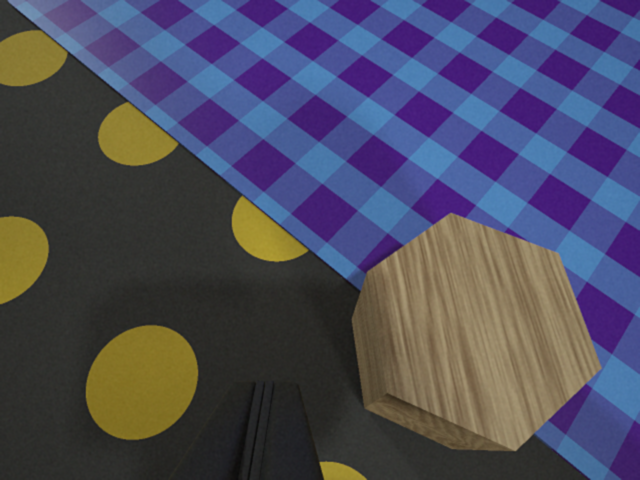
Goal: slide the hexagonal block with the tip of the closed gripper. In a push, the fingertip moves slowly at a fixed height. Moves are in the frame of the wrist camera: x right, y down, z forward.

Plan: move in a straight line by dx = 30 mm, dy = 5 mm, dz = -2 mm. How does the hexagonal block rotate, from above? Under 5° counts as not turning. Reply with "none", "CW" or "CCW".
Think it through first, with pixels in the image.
The push goes from (265, 387) to (407, 416).
In the image, it goes mostly right.
The center of mass is at (451, 338). Projected to the push's height, it's at (446, 342).
The push's line passes below the center of mass.
Pushing right, below the center of mass, turns it counterclockwise.
Answer: CCW
